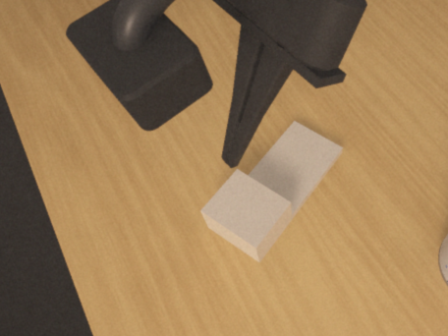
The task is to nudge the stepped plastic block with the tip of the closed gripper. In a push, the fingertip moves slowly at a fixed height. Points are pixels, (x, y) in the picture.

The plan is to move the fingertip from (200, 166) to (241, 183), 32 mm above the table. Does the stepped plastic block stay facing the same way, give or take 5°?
Yes.
